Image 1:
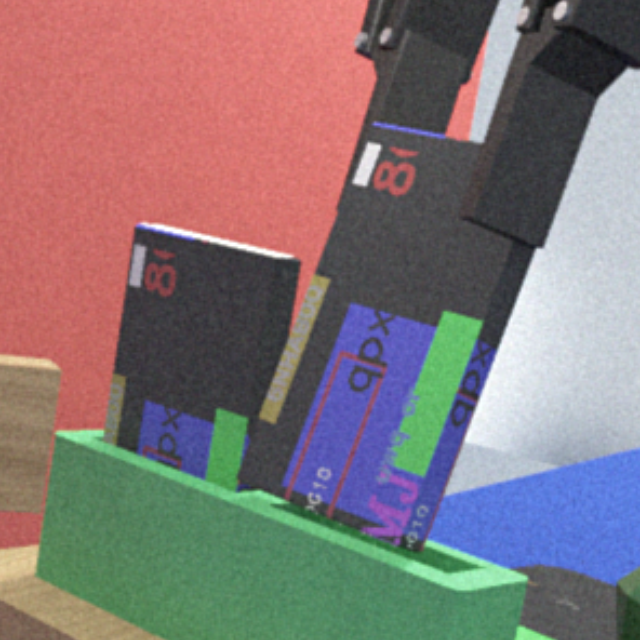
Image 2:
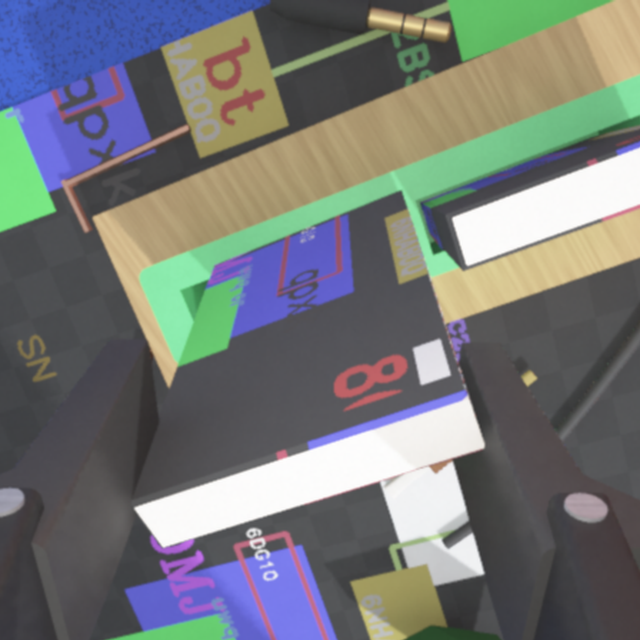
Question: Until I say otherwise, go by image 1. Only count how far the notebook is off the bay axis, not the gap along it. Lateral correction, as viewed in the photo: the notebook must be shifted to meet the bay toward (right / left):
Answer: Right
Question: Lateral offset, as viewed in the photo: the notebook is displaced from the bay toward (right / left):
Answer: Left
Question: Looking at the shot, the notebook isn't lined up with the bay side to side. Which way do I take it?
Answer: Right
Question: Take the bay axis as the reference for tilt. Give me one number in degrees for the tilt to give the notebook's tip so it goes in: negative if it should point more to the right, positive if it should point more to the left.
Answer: -11°
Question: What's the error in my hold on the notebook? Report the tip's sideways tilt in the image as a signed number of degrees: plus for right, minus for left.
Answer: -11°
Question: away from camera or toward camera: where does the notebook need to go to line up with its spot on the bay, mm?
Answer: toward camera, 2 mm
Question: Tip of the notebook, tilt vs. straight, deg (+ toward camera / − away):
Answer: 12°
